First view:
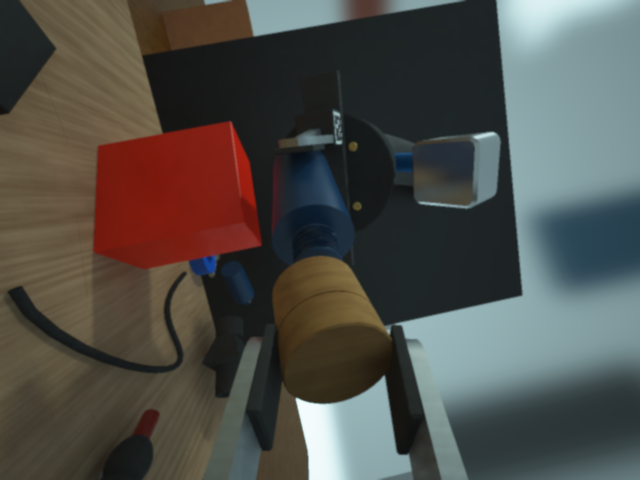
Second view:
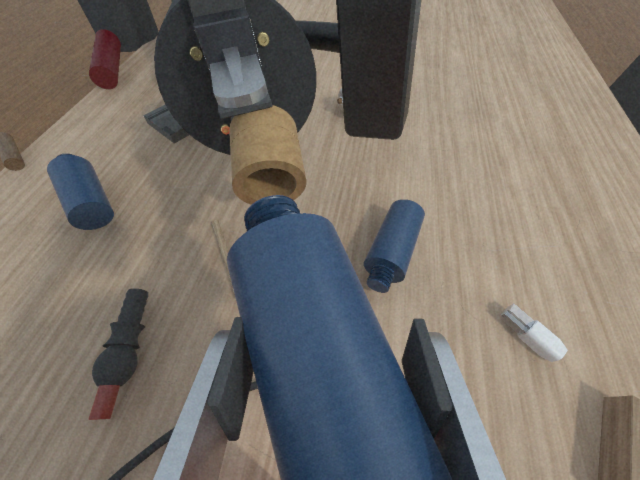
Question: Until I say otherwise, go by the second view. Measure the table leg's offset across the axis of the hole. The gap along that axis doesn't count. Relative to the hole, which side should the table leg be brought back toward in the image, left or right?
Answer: Right
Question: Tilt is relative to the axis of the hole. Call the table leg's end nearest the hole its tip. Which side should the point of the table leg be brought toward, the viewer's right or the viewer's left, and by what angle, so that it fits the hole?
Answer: The viewer's right, 10°
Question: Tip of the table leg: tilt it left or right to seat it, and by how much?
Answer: Right by 10°
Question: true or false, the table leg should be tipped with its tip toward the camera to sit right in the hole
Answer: true
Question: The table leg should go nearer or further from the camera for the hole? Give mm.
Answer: Further, 3.8 mm.
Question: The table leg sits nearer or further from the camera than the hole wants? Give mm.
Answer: Nearer, 3.8 mm.
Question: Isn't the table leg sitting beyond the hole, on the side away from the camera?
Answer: No
